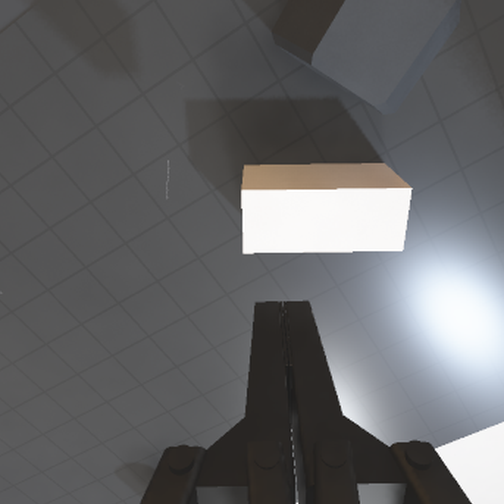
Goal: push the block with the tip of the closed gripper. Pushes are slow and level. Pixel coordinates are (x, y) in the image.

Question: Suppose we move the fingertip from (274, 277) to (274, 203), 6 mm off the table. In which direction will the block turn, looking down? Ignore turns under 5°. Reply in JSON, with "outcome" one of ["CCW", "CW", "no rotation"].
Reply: {"outcome": "CW"}

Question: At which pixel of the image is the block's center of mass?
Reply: (318, 205)
